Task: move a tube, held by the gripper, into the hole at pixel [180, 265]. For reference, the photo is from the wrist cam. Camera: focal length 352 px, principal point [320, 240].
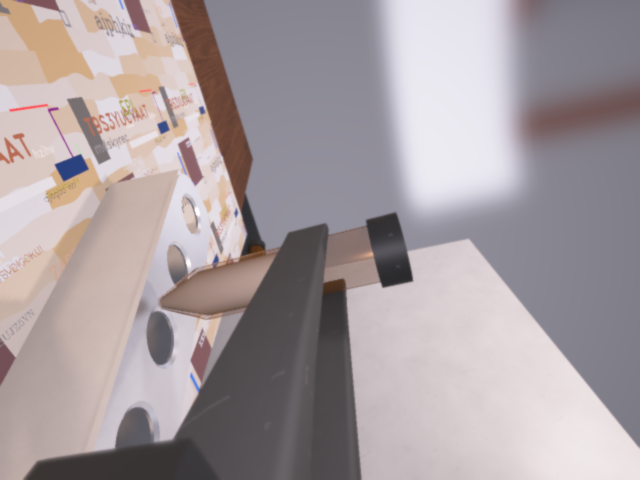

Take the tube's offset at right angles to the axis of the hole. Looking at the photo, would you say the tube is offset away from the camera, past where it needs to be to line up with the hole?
No
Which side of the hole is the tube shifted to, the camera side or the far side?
The camera side, 35.6 mm.
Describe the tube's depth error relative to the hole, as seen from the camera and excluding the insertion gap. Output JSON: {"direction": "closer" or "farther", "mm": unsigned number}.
{"direction": "closer", "mm": 35.6}
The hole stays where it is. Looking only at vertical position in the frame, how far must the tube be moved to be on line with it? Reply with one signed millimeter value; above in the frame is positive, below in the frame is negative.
+17.0 mm
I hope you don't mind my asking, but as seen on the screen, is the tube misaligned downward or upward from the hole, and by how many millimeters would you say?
Downward, 17.0 mm
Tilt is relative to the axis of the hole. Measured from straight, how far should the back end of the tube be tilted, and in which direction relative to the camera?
8°, away from the camera
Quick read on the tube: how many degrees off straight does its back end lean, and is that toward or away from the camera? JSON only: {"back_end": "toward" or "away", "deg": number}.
{"back_end": "toward", "deg": 8}
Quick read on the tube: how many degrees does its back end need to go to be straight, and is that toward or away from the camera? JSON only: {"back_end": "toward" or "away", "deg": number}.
{"back_end": "away", "deg": 8}
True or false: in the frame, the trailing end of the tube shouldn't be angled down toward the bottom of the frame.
False
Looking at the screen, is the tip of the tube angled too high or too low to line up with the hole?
Too low
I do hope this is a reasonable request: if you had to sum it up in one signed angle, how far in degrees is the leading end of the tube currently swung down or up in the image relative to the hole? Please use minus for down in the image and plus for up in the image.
-2°
